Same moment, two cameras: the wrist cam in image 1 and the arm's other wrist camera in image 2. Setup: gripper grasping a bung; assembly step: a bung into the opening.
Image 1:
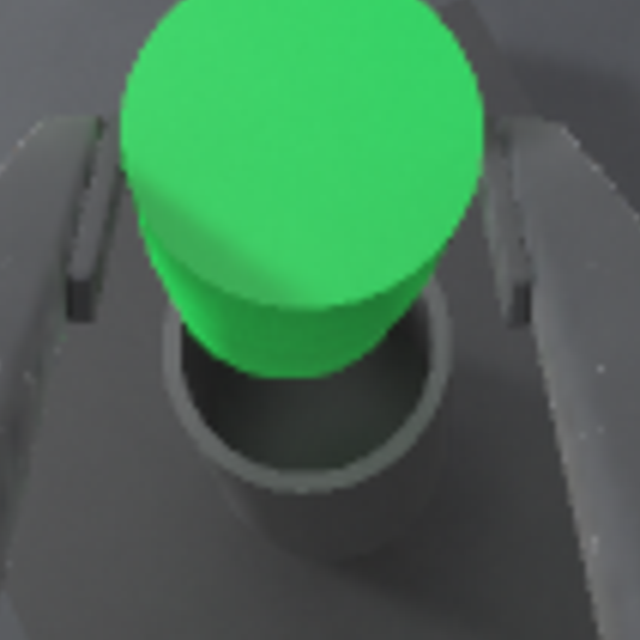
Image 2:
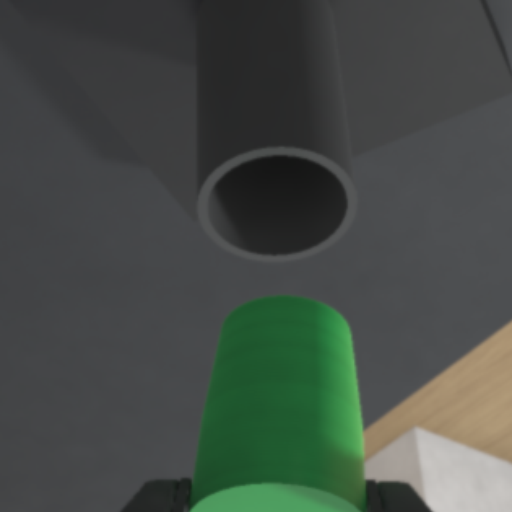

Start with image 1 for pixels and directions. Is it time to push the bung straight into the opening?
No. Tilt the bung's rear end 5° to the left, pivoting on its leading end. Move the bung 2 mm toward the bottom of the picture. Then guide it straight in.
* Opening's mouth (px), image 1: (306, 341)
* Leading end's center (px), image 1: (289, 255)
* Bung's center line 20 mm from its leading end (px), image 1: (295, 200)
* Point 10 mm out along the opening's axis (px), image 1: (301, 323)
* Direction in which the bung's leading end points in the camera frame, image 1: [-0.06, 0.43, 0.90]
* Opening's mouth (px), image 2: (277, 207)
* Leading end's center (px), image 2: (285, 336)
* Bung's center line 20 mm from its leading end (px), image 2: (282, 421)
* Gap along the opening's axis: 34 mm
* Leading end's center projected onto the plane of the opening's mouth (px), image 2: (277, 213)
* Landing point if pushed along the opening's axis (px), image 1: (306, 327)
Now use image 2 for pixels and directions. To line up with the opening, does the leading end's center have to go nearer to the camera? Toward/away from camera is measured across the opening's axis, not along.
Yes
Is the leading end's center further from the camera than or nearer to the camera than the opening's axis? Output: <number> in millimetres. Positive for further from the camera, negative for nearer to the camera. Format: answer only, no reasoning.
2
